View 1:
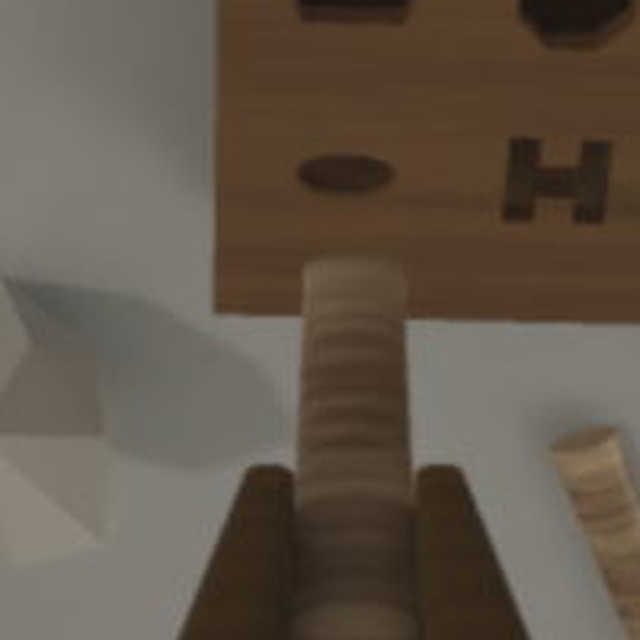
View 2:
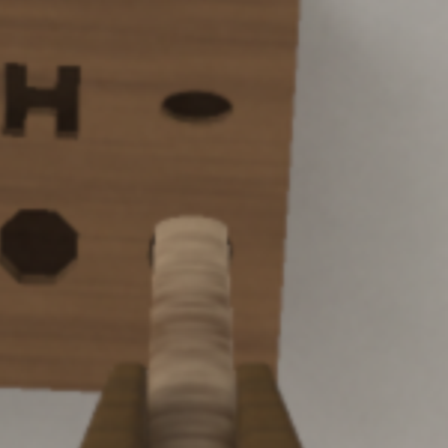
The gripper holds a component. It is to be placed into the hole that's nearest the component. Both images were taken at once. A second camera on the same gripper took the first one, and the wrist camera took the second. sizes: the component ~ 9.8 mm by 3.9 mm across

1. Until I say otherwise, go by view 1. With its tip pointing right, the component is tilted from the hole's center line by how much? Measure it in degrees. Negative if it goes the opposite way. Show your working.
Tip at (354, 269)
30 mm back along its center line: (354, 464)
If it were straight, that would be at (359, 502)
The difference has a component of 4.8 px left
At about 11.9 px/mm, that's 4.8 / 11.9 = 0.4 mm
Its tail end leans asin(0.4 / 30) = 1° that way, so its tip points right
Answer: 1
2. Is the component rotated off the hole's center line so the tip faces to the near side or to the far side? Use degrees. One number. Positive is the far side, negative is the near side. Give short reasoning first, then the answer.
Tip at (354, 269)
30 mm back along its center line: (354, 464)
If it were straight, that would be at (359, 502)
The difference has a component of 35.7 px to the near side
At about 8.79 px/mm, that's 35.7 / 8.79 = 4.1 mm
Its tail end leans asin(4.1 / 30) = 8° that way, so its tip points to the far side
Answer: 8
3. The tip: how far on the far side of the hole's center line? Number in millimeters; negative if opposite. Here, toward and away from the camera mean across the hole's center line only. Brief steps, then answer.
View 1: tip at (354, 269), hole at (345, 176)
View 2: tip at (191, 227), hole at (197, 108)
Let g be the gap along the axis, d the offset away from view 1's camera, and s the offset to the right in view 1
s ≈ 0.7 mm
In view 1 it looks 9.1 mm out along the axis: 0.6 g + 0.8 d = 9.1
In view 2 it looks 16.1 mm out along the axis: 0.33 g - 0.94 d + 0.04 s = 16.1
Solving: g = 25.9 mm, d = -8.0 mm
Answer: -8.0
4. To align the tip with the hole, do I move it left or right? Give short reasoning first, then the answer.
Tip at (354, 269), hole at (345, 176)
Gap along the axis ≈ 25.9 mm
Pushed straight in, it lands at (350, 118)
Its miss has a component of 6.0 px right
Scale that way ≈ 8.82 px/mm
Offset = 6.0 / 8.82 = 0.7 mm
Answer: Left
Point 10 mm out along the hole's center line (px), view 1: (346, 232)
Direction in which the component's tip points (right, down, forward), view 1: [0.00, -0.32, 0.95]
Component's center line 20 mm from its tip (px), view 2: (191, 317)
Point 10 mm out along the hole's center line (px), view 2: (196, 131)
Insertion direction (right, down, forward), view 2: [0.02, -0.19, 0.98]
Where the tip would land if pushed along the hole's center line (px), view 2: (193, 157)
